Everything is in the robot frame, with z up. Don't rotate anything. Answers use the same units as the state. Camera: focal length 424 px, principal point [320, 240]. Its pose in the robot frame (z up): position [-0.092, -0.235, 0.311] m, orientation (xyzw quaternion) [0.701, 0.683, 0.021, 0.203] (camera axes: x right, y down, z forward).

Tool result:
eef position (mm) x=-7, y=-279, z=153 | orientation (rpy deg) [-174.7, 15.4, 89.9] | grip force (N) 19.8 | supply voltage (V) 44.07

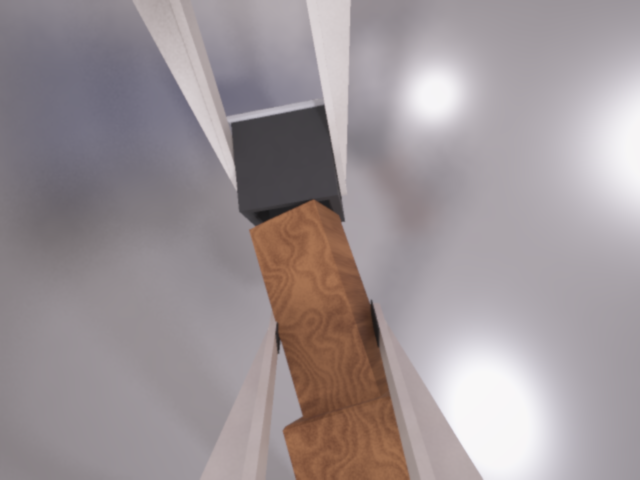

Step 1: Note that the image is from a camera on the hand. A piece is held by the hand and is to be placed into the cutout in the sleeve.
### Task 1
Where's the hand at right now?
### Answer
x=-7, y=-279, z=153
